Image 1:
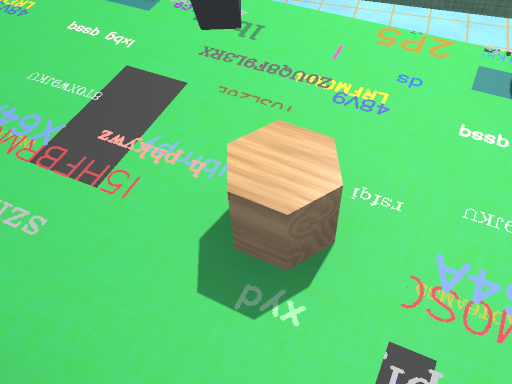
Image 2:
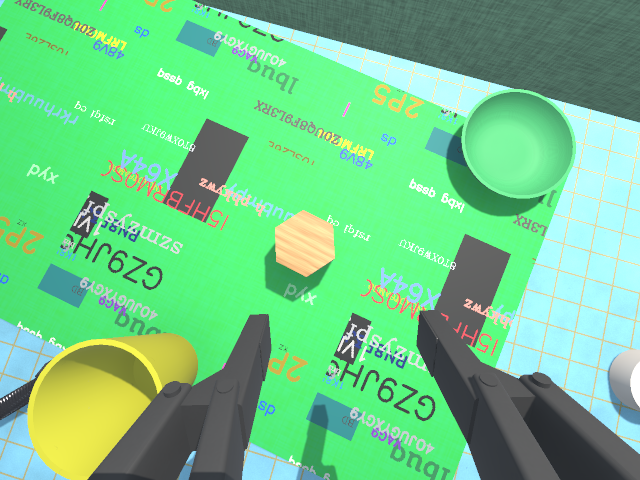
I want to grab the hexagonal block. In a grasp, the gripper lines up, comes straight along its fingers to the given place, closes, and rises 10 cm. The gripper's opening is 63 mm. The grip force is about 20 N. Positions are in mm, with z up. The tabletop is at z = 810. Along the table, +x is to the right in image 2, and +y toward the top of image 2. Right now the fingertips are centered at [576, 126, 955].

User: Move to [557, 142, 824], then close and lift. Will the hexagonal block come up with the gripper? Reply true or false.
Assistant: false

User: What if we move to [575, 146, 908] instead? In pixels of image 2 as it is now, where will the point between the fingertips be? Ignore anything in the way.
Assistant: [335, 280]

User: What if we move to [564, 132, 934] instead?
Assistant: [316, 310]

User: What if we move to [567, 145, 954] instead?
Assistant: [323, 286]

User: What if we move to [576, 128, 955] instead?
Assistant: [344, 325]

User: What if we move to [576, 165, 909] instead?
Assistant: [337, 247]

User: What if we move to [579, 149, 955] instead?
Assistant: [350, 276]

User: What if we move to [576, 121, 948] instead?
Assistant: [342, 339]

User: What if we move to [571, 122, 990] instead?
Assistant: [337, 365]
